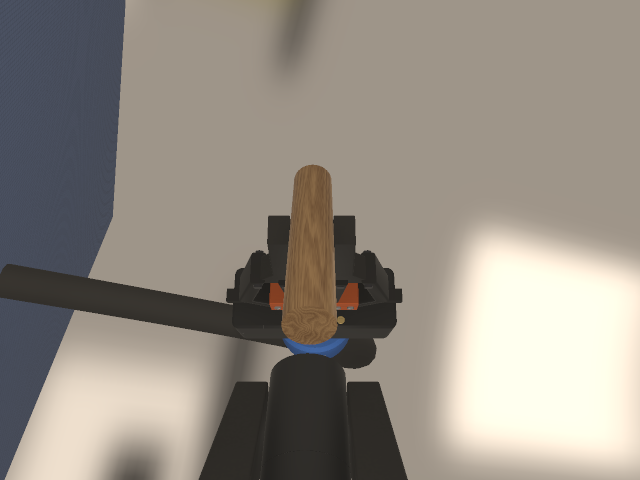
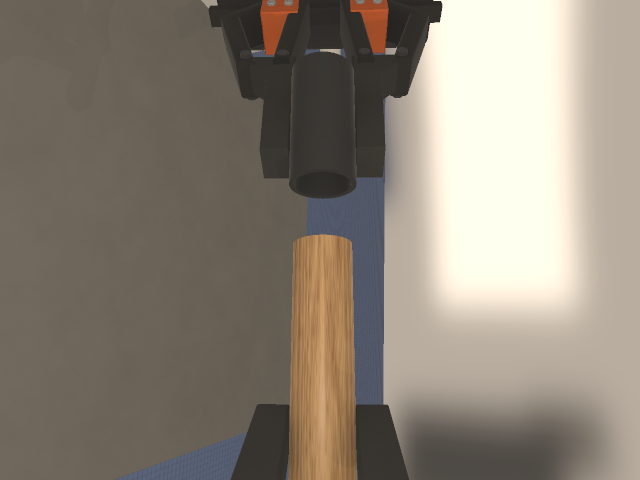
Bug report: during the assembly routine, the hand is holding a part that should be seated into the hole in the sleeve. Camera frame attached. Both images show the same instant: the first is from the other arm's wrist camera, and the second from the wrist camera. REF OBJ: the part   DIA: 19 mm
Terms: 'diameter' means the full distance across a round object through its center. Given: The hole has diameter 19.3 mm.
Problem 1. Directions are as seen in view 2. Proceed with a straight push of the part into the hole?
Yes. It's lined up and straight, so slide it straight in.
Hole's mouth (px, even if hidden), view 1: (308, 378)
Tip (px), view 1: (309, 326)
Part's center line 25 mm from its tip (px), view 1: (310, 277)
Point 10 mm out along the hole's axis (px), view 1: (308, 352)
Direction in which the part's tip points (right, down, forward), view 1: [0.00, 0.60, -0.80]
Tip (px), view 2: (322, 244)
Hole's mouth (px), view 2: (322, 184)
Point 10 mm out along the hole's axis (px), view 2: (322, 212)
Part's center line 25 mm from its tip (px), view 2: (322, 322)
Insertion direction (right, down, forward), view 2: [0.00, -0.94, 0.33]
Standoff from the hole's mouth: 21.3 mm
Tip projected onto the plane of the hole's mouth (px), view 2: (322, 184)
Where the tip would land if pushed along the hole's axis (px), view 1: (308, 378)
